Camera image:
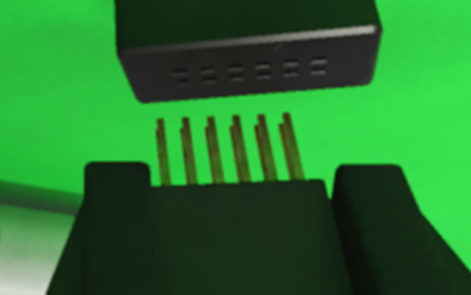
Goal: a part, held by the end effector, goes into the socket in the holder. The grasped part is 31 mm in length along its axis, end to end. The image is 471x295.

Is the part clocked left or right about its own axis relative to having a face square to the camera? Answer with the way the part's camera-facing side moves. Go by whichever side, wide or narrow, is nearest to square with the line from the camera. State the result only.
Right
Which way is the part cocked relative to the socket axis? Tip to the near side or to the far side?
Far side
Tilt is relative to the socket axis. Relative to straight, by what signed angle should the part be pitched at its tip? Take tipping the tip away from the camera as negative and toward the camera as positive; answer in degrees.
+4.6°
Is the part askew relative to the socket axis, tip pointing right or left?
Left
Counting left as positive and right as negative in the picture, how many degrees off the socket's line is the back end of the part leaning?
-2.7°
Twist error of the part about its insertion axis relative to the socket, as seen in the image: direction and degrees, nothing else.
clockwise 10.8°
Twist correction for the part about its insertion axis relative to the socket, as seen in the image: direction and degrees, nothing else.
counterclockwise 10.8°
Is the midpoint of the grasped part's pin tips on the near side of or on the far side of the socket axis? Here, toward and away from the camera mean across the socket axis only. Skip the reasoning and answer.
Far side
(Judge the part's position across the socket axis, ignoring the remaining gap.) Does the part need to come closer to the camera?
Yes.
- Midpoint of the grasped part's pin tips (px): (221, 122)
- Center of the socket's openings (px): (249, 71)
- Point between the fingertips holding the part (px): (238, 200)
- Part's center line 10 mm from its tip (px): (239, 227)
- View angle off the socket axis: 68.5°
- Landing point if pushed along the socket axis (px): (219, 107)
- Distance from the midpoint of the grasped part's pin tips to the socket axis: 9.5 mm
